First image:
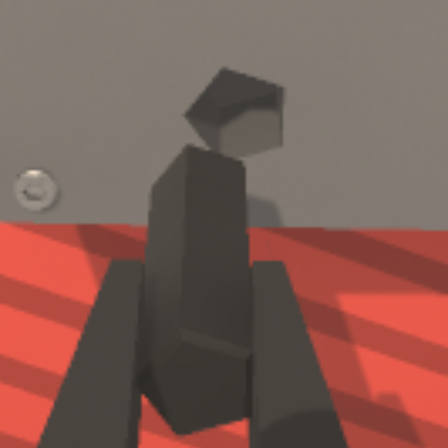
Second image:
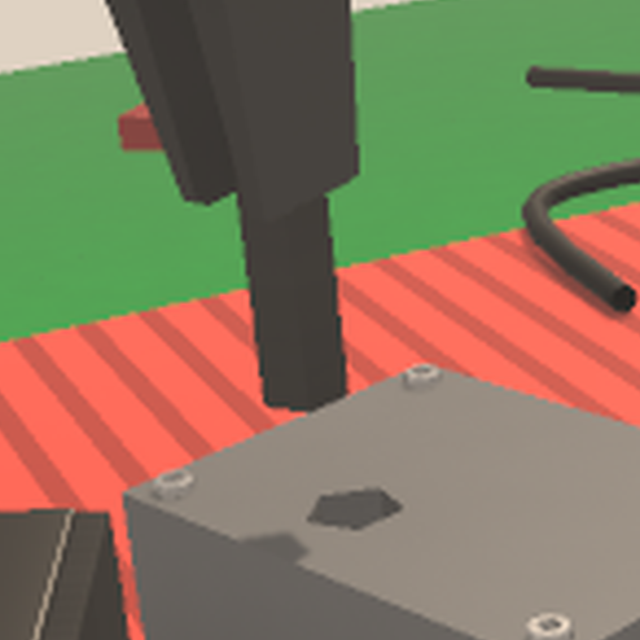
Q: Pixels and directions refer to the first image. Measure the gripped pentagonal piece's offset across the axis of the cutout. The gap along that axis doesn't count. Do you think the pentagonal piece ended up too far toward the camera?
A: No
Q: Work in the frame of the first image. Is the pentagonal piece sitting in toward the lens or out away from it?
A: out
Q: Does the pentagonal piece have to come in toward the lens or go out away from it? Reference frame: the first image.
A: in
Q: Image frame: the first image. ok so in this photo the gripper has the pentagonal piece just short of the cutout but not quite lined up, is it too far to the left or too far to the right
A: too far to the left
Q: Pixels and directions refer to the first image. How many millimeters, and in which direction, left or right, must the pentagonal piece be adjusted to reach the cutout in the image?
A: 5 mm, right
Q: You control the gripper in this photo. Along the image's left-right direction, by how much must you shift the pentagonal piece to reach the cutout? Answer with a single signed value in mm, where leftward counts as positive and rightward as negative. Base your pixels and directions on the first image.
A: -5 mm
